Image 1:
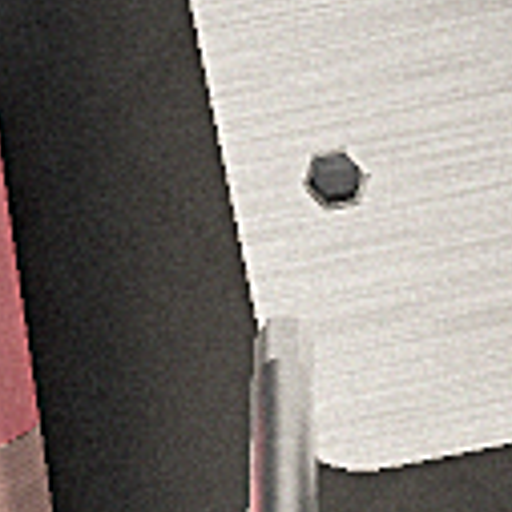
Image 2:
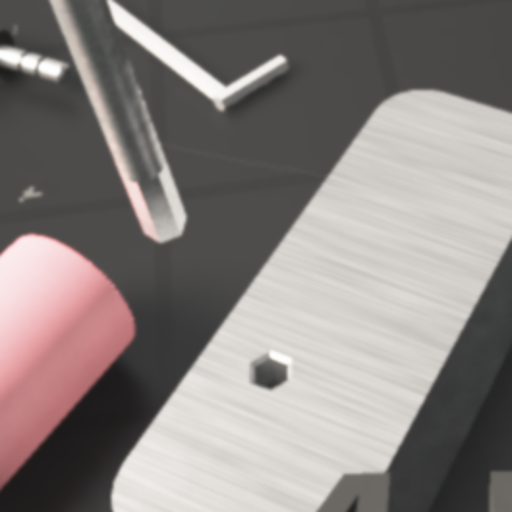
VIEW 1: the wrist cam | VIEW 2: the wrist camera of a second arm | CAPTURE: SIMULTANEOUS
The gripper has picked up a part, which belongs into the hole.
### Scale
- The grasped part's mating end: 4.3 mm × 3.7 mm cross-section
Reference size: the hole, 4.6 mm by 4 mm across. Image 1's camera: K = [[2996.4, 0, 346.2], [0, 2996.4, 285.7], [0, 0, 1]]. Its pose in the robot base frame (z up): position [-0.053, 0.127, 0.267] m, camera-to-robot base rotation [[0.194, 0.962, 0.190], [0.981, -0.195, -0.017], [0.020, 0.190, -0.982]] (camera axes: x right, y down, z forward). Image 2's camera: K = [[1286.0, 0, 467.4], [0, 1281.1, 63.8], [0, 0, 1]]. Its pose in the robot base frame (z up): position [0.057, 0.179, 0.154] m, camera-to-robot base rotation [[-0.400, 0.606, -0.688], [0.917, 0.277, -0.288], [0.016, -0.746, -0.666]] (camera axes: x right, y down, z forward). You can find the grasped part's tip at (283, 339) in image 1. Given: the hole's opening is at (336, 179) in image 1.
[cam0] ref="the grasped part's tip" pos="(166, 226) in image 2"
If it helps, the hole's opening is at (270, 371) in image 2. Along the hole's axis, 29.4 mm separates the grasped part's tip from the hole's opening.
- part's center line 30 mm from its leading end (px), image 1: (283, 493)
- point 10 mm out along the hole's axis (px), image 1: (338, 199)
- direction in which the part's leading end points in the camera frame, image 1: [-0.02, -0.30, 0.95]
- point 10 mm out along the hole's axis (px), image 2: (263, 319)
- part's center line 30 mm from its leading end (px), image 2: (85, 15)
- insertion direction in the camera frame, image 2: [-0.02, 0.75, 0.67]
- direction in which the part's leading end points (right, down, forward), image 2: [0.05, 0.68, 0.73]
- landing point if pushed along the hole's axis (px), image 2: (201, 394)
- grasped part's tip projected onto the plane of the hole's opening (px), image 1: (283, 264)
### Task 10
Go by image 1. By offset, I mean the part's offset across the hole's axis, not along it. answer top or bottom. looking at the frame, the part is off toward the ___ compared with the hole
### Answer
bottom
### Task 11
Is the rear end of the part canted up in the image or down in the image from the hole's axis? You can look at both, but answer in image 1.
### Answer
down
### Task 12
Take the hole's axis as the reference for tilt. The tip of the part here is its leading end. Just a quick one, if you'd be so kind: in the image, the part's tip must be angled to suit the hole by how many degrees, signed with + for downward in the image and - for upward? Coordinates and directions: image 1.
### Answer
+6.7°
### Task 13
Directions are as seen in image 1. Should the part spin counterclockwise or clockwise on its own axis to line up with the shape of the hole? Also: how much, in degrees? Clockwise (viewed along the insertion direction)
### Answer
counterclockwise, 11.5°
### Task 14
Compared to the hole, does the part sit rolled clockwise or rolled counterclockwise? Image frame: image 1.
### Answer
clockwise
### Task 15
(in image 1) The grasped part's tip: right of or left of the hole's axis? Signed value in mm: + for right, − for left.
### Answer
-4.3
